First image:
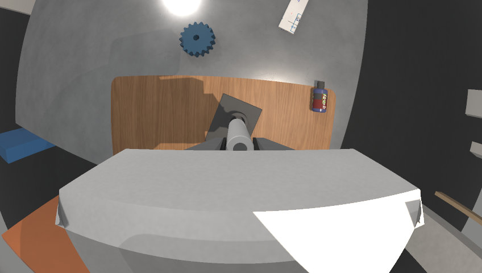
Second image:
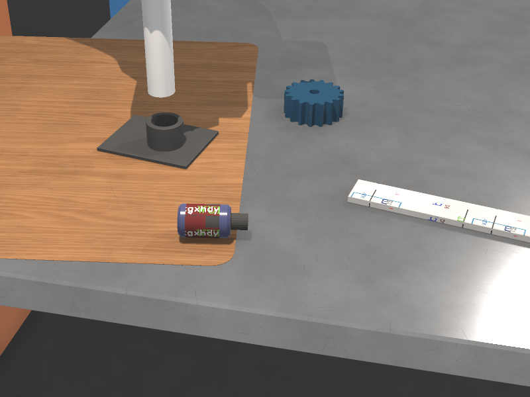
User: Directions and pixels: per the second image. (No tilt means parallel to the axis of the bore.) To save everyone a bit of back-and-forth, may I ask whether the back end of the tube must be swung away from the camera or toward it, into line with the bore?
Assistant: Away

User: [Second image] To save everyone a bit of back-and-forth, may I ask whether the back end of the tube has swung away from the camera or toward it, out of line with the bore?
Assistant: Toward

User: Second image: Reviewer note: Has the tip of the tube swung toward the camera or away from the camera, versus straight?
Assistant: The tip has swung 2° away from the camera.
